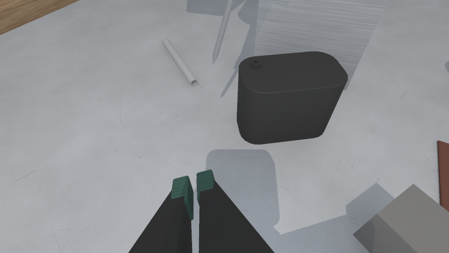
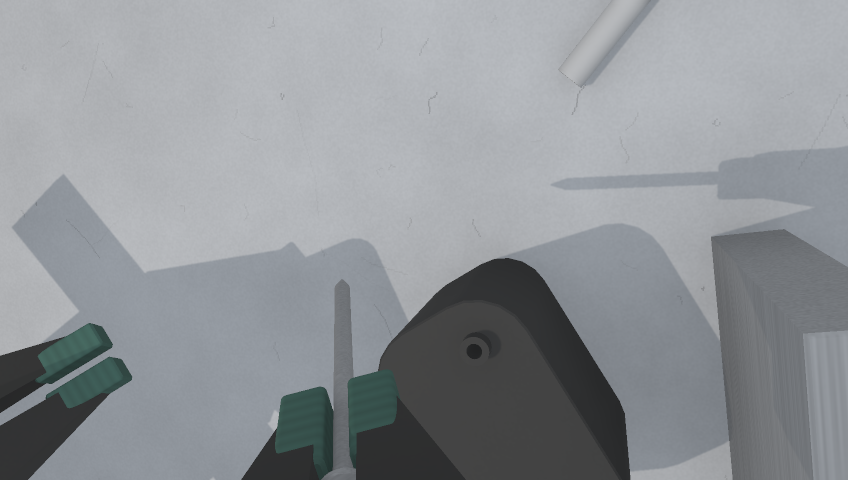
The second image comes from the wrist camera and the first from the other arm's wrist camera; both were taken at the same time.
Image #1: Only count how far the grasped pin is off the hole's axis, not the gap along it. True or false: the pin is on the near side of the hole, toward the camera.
True
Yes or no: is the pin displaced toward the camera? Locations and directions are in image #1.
Yes
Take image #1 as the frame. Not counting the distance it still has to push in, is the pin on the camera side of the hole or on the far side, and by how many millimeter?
On the camera side, 16.0 mm.
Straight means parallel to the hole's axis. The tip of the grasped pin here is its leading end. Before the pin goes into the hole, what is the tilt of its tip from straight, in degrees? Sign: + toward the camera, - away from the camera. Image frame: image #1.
+15°
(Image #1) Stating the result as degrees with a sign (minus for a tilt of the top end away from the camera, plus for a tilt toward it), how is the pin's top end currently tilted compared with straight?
-15°
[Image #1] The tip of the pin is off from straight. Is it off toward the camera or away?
toward
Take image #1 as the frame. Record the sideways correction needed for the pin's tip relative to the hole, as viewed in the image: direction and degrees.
Right, 16°
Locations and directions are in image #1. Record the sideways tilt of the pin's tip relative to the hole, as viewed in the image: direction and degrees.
Left, 16°
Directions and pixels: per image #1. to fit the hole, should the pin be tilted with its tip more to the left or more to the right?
right
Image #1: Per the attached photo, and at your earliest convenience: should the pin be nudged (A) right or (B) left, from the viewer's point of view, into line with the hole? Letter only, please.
A
